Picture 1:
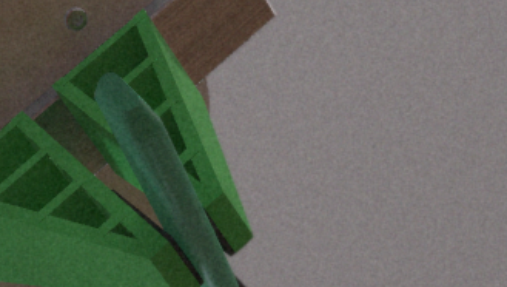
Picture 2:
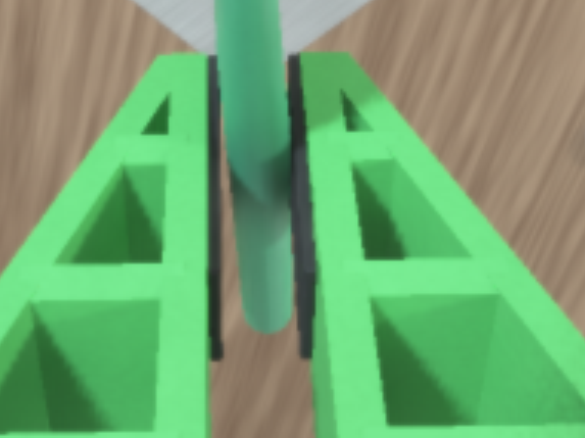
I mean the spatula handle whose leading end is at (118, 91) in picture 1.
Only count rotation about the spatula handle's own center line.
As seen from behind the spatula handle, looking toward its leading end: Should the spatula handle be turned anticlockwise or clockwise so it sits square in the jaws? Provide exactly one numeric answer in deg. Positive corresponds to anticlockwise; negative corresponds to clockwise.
-4
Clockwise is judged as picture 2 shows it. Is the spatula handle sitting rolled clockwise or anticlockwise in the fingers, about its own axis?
anticlockwise
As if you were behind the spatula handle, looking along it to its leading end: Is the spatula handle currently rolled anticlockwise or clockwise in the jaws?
anticlockwise
